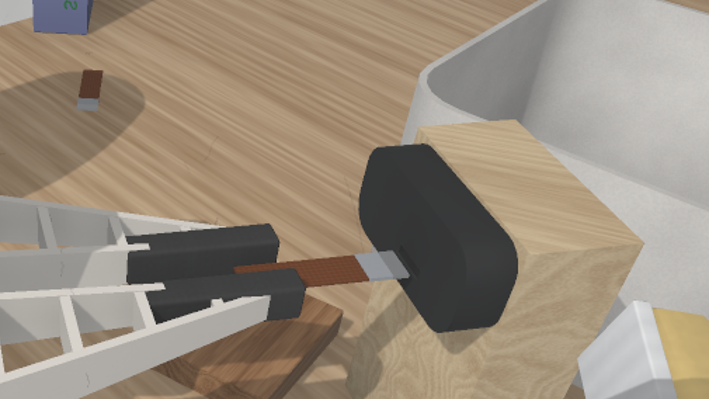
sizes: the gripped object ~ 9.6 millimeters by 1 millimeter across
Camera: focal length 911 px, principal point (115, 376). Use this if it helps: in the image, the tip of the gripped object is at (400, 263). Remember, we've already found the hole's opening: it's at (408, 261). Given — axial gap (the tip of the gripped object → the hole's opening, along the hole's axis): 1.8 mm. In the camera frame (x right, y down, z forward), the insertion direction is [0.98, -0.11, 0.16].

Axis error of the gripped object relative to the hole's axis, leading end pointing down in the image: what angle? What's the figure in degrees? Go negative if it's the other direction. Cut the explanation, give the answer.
0
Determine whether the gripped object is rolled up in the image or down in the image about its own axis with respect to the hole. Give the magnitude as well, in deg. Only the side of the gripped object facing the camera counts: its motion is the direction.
0°
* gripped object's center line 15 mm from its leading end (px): (341, 269)
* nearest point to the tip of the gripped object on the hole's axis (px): (401, 262)
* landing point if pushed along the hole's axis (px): (407, 263)
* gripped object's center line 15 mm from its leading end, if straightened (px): (341, 269)
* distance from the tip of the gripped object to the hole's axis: 1 mm
